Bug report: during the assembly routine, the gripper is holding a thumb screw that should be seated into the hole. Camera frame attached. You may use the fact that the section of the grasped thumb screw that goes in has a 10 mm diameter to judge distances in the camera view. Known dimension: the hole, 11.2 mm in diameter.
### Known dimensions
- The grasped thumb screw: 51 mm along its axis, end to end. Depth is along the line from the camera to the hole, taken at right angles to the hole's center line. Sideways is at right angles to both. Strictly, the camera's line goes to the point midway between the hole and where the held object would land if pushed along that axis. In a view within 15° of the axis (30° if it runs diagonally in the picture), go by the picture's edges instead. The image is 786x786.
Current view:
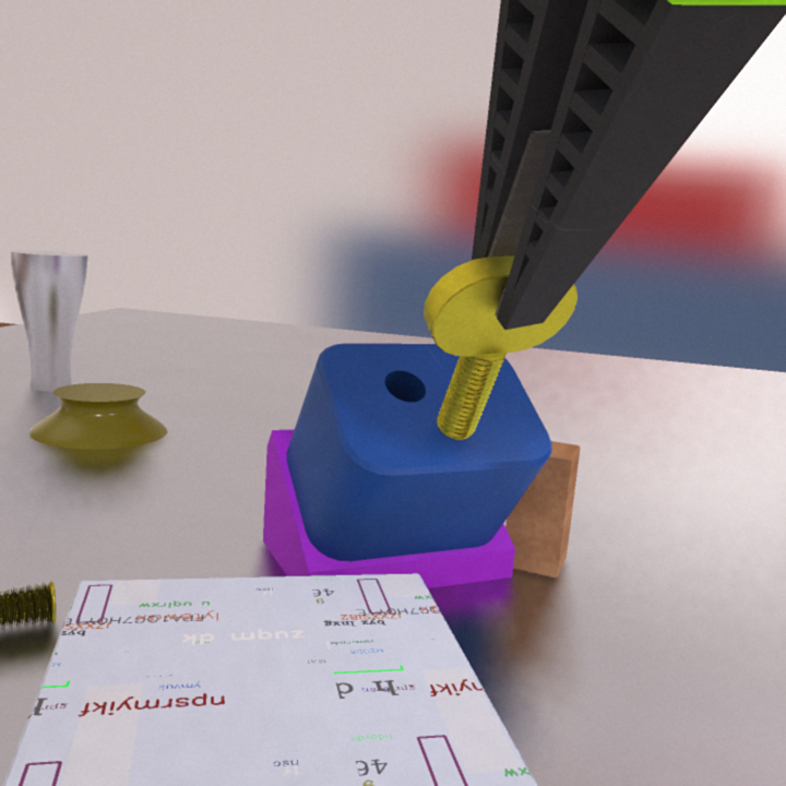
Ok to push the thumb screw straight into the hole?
No. Swing the thumb screw's tail end 5° to the right and 5° away from the viewer, pivoting on its tip. Move the thumb screw 15.7 mm to the left and 6.9 mm away from the viewer. Then push it straight in.
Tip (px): (455,425)
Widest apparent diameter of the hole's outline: 43 px
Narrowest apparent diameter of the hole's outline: 29 px
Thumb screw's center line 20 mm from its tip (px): (476,371)
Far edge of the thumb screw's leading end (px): (461,412)
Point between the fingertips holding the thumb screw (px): (505,300)
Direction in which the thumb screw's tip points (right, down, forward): [-0.19, 0.66, 0.73]
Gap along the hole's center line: 1.8 mm
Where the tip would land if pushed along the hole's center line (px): (452,430)
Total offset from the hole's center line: 17.2 mm
